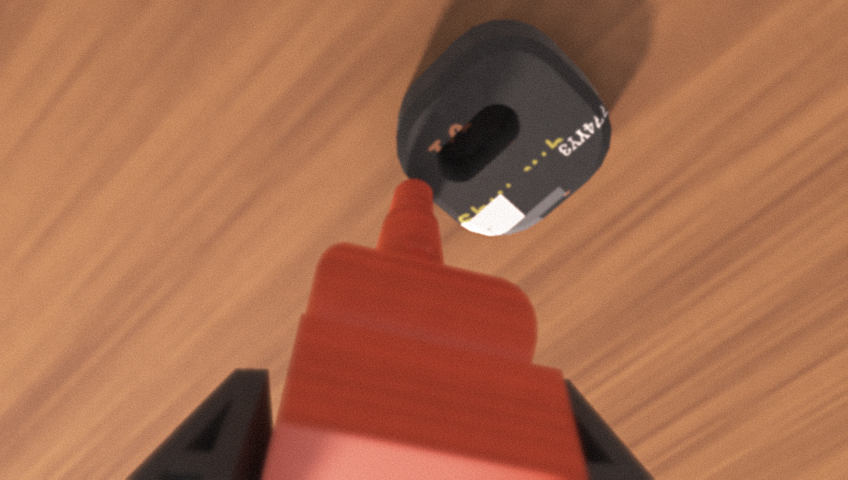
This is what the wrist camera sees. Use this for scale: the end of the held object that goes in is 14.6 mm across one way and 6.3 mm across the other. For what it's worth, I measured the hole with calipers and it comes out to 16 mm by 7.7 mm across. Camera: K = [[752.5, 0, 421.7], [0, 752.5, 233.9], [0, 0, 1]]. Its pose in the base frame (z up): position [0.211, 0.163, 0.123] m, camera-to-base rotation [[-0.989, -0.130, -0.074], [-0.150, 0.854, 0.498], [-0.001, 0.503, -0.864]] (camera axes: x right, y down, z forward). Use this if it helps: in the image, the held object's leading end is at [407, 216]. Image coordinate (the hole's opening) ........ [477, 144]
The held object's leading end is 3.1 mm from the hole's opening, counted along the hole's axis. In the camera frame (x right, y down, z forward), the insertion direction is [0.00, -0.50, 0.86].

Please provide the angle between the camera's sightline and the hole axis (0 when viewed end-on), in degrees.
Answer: 24°
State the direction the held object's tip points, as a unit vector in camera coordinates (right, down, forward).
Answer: [0.00, -0.50, 0.86]
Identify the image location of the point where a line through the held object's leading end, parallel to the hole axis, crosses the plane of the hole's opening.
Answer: [407, 207]
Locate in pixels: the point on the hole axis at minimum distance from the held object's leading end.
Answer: [478, 152]
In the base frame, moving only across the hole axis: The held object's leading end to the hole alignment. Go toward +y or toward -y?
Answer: -y
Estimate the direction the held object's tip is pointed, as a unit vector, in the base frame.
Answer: [0.00, 0.00, -1.00]
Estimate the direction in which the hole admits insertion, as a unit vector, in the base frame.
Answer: [0.00, 0.00, -1.00]
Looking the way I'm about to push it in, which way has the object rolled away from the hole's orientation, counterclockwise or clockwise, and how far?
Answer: Counterclockwise, 29°.
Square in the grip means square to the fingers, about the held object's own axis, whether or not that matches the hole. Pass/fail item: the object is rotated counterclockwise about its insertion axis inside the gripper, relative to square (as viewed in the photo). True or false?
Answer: False
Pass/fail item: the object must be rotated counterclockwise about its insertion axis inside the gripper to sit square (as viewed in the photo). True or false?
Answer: True
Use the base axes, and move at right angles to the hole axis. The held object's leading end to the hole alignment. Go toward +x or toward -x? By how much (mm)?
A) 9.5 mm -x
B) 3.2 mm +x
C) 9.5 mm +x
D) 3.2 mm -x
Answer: A
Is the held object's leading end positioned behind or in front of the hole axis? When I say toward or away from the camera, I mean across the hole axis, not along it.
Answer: behind
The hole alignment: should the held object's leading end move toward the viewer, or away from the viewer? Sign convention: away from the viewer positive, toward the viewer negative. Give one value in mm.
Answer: -10.8
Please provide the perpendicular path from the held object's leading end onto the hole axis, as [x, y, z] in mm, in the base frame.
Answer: [-9.5, -13.0, 0.0]
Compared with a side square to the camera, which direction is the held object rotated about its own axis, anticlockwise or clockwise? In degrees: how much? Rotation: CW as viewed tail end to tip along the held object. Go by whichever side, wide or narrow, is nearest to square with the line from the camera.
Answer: clockwise, 13°
